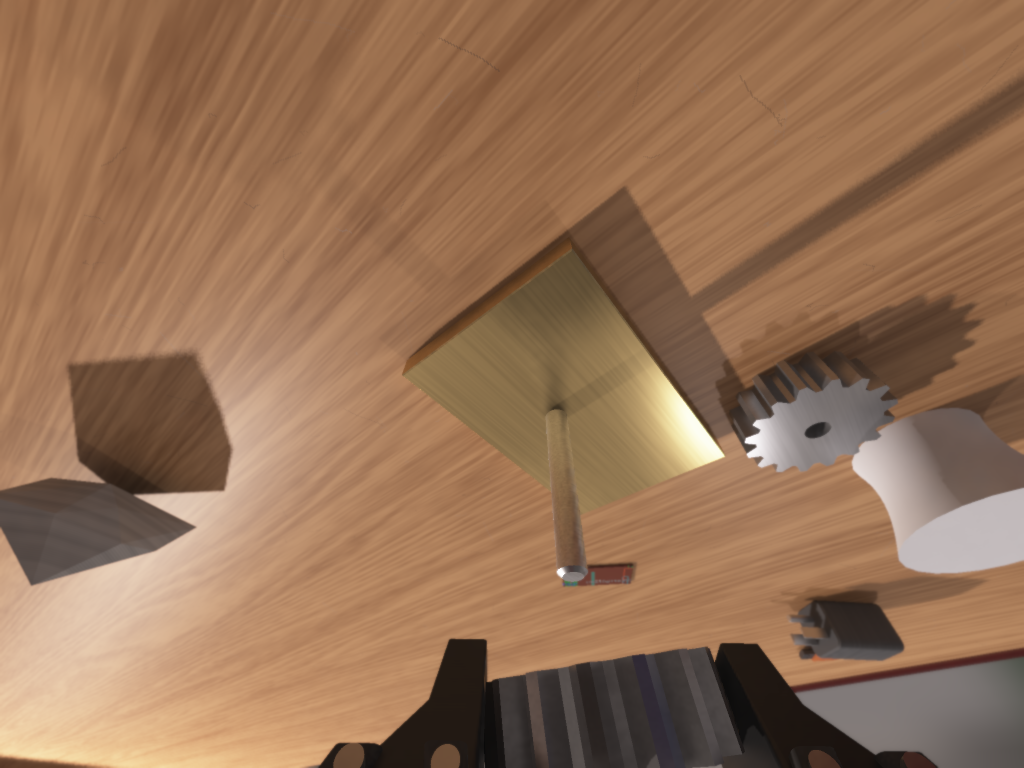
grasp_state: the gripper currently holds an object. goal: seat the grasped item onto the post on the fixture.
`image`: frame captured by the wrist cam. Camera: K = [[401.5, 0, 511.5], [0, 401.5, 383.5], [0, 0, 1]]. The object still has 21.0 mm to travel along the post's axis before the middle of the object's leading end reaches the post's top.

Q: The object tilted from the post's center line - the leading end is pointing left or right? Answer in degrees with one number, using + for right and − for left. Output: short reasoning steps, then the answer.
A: Leading end at (593, 666)
10 mm back along its center line: (605, 725)
If it were straight, that would be at (600, 725)
The difference has a component of 4.9 px right
At about 4.93 px/mm, that's 4.9 / 4.93 = 1.0 mm
Its tail end leans asin(1.0 / 10) = 6° that way, so its leading end points left
Answer: -6
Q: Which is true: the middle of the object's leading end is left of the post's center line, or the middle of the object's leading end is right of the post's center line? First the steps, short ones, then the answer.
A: Leading end at (593, 666), post at (573, 576)
Gap along the axis ≈ 21.0 mm
Pushed straight on, it lands at (581, 572)
Its miss has a component of 9.3 px right
Scale that way ≈ 3.81 px/mm
Offset = 9.3 / 3.81 = 2.4 mm
Answer: Right
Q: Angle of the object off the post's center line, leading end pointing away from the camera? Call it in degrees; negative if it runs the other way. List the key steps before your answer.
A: If it were straight, the object would be seen about 76° from end-on
It's seen about 88° from end-on
Its tail end leans 88 - 76 = 12° away from the camera, so its leading end points towards the camera
Answer: -12
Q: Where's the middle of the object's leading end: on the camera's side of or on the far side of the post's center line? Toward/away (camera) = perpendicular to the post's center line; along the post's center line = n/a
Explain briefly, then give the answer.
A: Leading end at (593, 666), post at (573, 576)
Gap along the axis ≈ 21.0 mm
Pushed straight on, it lands at (581, 572)
Its miss has a component of 4.4 px towards the camera
Scale that way ≈ 1.72 px/mm
Offset = 4.4 / 1.72 = 2.6 mm
Answer: Camera's side
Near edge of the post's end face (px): (572, 571)
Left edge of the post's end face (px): (562, 577)
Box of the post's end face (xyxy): [562, 571, 583, 581]
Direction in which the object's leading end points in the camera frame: [-0.12, -0.78, 0.61]
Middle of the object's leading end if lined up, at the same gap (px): (582, 670)
